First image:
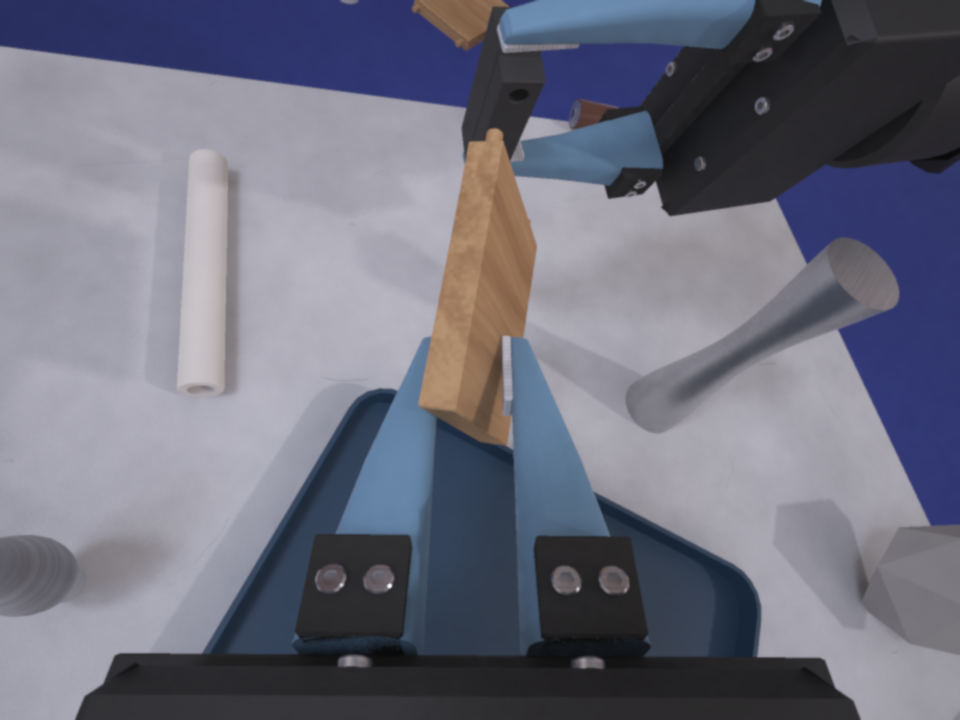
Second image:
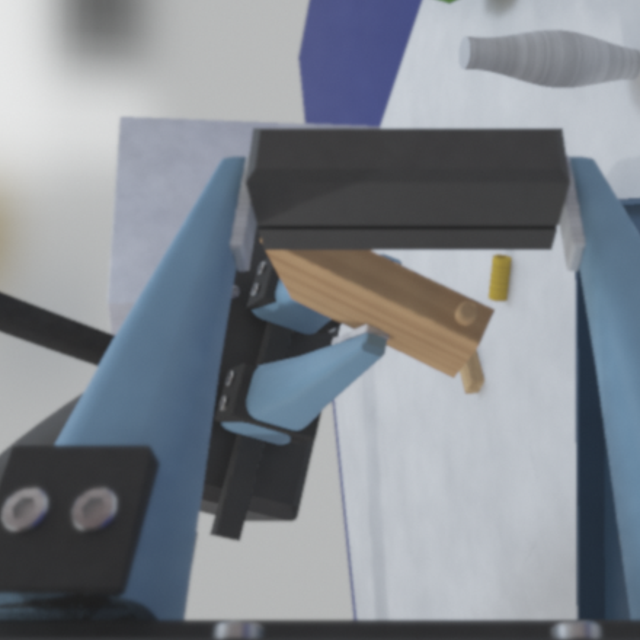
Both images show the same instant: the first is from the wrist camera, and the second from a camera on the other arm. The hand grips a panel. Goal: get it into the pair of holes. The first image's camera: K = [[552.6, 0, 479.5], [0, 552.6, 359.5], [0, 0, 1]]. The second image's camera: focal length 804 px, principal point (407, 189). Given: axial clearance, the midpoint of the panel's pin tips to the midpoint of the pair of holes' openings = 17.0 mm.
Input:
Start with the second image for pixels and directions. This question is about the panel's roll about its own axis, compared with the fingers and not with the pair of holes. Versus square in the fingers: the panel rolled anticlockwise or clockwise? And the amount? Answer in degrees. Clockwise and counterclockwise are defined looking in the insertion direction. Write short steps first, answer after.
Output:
Across its leading end, its midline runs from (278, 219) to (476, 314)
Square in the fingers, that would run from (267, 246) to (485, 286)
So it's rolled about 15° anticlockwise
Answer: Anticlockwise, 15 degrees
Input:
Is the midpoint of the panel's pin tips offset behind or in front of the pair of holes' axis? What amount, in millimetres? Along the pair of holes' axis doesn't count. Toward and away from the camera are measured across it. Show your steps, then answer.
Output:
The second image: leading end at (376, 266), pair of holes at (407, 225)
The first image: leading end at (511, 181), pair of holes at (501, 141)
Let g be the gap along the axis, d the offset away from the second image's camera, and s the offset to the right in the second image
s ≈ -6.8 mm
In the second image it looks 8.9 mm out along the axis: 0.55 g - 0.84 d - 0.03 s = 8.9
In the first image it looks 11.2 mm out along the axis: 0.86 g - 0.17 d + 0.48 s = 11.2
Solving: g = 17.0 mm, d = 0.8 mm
Answer: Behind, 0.8 mm
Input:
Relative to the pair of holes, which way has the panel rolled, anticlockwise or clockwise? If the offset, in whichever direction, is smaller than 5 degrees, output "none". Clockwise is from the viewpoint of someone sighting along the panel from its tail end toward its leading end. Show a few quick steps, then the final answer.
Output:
Across its leading end, its midline runs from (278, 219) to (476, 314)
Matched to the pair of holes, that would run from (264, 265) to (486, 267)
So it's rolled about 25° anticlockwise
Answer: Anticlockwise
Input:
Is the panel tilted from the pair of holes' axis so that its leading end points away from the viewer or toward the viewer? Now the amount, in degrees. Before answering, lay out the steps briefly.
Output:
Leading end at (376, 266)
50 mm back along its center line: (377, 310)
If it were straight, that would be at (382, 362)
The difference has a component of 48.5 px away from the viewer
At about 3.42 px/mm, that's 48.5 / 3.42 = 14.2 mm
Its tail end leans asin(14.2 / 50) = 16° that way, so its leading end points toward the viewer
Answer: Toward, 16 degrees
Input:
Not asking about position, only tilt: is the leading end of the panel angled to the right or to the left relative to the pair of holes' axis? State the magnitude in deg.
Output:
Right, 1 degree
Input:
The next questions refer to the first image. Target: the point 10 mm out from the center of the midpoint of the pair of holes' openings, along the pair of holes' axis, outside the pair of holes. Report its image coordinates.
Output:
(505, 171)
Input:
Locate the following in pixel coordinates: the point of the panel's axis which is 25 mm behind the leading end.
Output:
(498, 258)
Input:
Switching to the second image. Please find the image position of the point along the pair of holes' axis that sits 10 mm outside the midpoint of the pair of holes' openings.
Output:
(407, 251)
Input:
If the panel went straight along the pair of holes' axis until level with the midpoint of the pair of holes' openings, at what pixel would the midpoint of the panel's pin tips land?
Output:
(373, 223)
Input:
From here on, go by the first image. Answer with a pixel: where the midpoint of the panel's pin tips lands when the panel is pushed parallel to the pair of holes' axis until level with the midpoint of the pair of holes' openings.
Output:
(504, 128)
